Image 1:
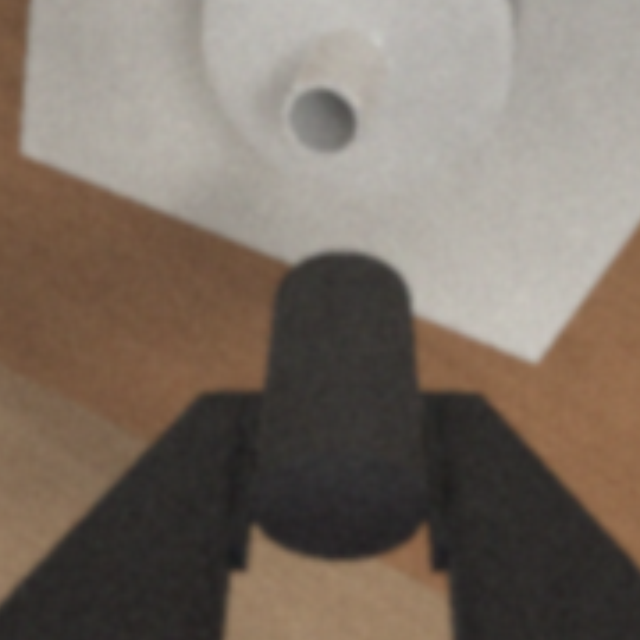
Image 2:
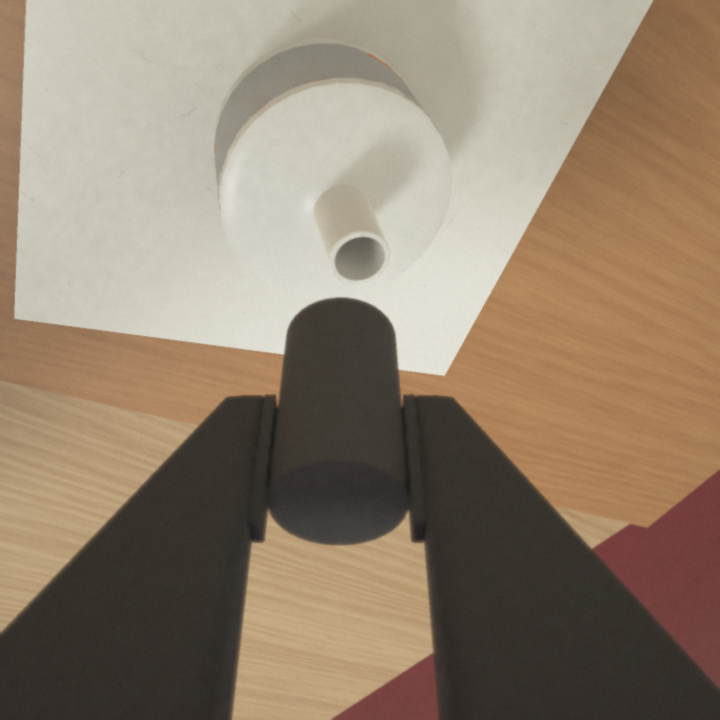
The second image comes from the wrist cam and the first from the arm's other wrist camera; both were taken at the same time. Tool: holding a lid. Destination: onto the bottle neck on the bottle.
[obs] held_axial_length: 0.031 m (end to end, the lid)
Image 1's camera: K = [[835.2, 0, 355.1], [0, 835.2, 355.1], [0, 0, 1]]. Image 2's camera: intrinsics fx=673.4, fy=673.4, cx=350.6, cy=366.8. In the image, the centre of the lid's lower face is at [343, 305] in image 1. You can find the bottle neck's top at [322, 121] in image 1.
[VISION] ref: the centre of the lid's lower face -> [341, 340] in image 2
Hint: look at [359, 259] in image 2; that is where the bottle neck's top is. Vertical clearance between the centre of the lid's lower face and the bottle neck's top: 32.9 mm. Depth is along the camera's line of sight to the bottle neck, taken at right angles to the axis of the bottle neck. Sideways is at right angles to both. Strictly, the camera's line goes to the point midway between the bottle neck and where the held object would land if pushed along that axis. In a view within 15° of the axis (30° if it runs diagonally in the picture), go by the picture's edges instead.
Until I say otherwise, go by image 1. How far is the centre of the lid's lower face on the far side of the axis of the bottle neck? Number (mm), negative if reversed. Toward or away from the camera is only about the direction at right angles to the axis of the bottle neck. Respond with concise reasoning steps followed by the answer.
Image 1: leading end at [343, 305], bottle neck at [322, 121]
Image 2: leading end at [341, 340], bottle neck at [359, 259]
Let g be the gap along the axis, d the offset away from image 1's camera, and s the offset to the right in image 1
s ≈ 11.9 mm
In image 1 it looks 18.4 mm out along the axis: 0.49 g + 0.87 d - 0.08 s = 18.4
In image 2 it looks 10.7 mm out along the axis: 0.58 g - 0.65 d - 0.5 s = 10.7
Solving: g = 32.9 mm, d = 3.7 mm
Answer: 3.7
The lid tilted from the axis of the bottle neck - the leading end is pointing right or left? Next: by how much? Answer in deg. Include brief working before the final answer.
Leading end at [343, 305]
30 mm back along its center line: [339, 499]
If it were straight, that would be at [280, 494]
The difference has a component of 56.3 px right
At about 10.2 px/mm, that's 56.3 / 10.2 = 5.5 mm
Its rear end leans asin(5.5 / 30) = 11° that way, so its leading end points left
Answer: left, 11°
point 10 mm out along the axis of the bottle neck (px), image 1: [306, 153]
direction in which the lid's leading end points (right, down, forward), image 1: [0.00, -0.67, 0.74]
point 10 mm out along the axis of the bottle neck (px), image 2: [370, 287]
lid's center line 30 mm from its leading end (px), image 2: [338, 496]
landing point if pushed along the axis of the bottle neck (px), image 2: [309, 231]
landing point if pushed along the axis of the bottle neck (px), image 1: [387, 173]
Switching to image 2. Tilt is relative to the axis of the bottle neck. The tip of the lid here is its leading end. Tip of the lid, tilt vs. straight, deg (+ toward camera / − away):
-3°
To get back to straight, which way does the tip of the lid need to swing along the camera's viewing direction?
Toward the camera
